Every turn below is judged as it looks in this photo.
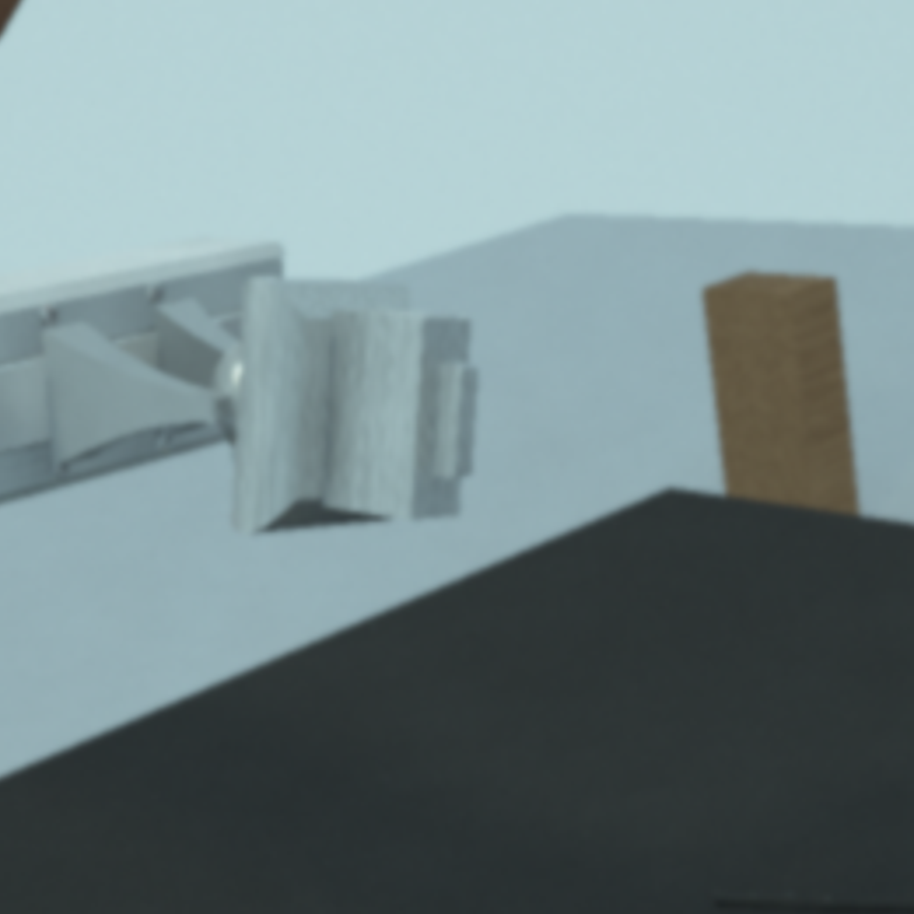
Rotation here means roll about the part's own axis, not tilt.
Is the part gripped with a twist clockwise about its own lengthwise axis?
Yes
